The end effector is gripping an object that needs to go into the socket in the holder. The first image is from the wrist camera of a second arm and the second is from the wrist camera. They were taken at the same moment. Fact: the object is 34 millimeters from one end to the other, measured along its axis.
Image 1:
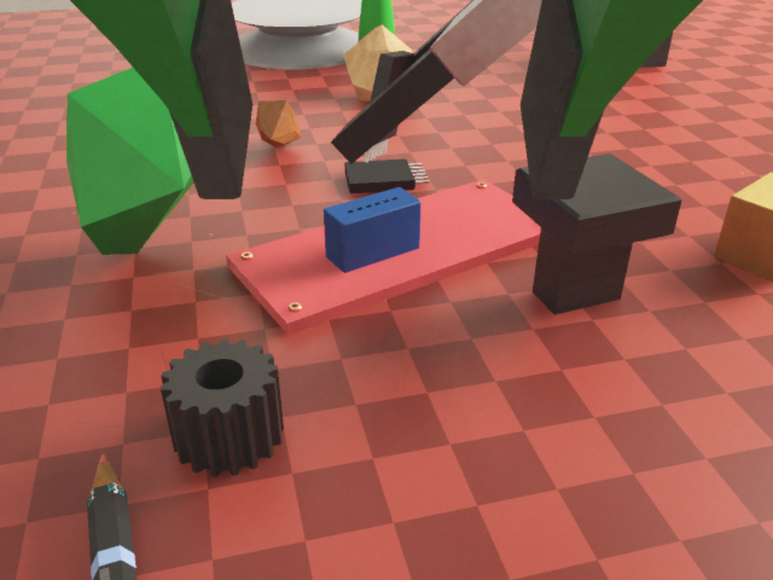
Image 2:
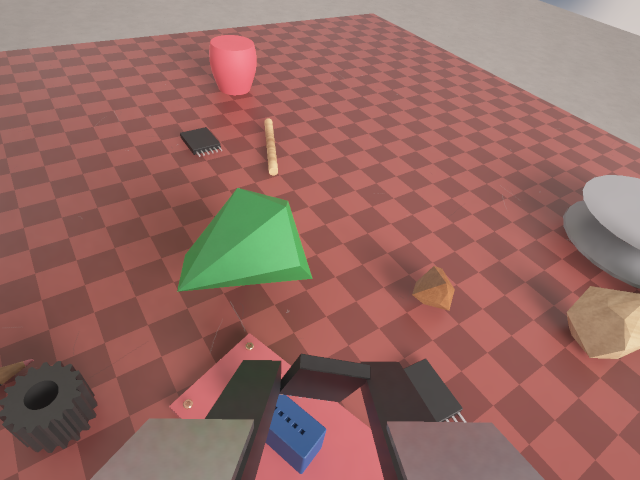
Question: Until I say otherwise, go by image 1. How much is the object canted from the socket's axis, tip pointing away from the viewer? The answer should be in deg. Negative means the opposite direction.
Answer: -8
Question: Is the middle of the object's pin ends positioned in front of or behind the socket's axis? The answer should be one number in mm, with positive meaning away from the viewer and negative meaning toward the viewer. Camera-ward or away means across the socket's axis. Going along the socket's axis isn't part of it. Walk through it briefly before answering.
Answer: Image 1: tip at [375, 157], socket at [372, 204]
Image 2: tip at [304, 396], socket at [284, 416]
Let g be the gap along the axis, d the offset away from image 1's camera, and s the offset to the right in image 1
s ≈ 0.9 mm
In image 1 it looks 15.7 mm out along the axis: 0.89 g + 0.46 d = 15.7
In image 2 it looks 6.7 mm across the axis (right is positive): 0.93 d + 0.37 s = 6.7
Solving: g = 14.1 mm, d = 6.8 mm
Answer: 6.8
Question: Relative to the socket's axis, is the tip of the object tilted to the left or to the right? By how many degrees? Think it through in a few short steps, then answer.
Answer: Tip at [375, 157]
30 mm back along its center line: [395, 66]
If it were straight, that would be at [374, 67]
The difference has a component of 21.2 px to the right
At about 3.19 px/mm, that's 21.2 / 3.19 = 6.6 mm
Its tail end leans asin(6.6 / 30) = 13° that way, so its tip points to the left
Answer: left, 13 degrees
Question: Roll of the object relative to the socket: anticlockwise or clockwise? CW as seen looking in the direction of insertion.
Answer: anticlockwise
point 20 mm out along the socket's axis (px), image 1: [372, 148]
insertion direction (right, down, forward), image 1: [0.00, 0.83, 0.55]
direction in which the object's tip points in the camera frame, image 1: [-0.22, 0.88, 0.41]
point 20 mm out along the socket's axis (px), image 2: [286, 392]
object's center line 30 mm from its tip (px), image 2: [332, 370]
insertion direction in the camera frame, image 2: [-0.10, 0.71, 0.70]
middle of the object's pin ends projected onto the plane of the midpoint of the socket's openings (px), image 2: [302, 412]
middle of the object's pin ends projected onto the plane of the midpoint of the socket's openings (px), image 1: [375, 195]
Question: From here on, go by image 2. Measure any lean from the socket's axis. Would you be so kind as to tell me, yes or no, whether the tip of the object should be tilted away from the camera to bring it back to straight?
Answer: No
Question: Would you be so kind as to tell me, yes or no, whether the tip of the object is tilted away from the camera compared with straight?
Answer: Yes
